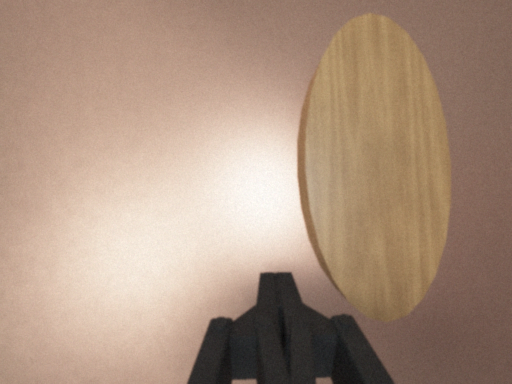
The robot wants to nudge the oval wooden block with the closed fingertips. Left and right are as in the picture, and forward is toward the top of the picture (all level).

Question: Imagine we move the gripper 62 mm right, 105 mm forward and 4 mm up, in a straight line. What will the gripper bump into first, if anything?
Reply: The oval wooden block

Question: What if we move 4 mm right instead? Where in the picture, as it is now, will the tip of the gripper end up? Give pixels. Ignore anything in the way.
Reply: [285, 291]

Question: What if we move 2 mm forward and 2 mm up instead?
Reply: [275, 287]

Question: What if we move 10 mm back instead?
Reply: [275, 314]
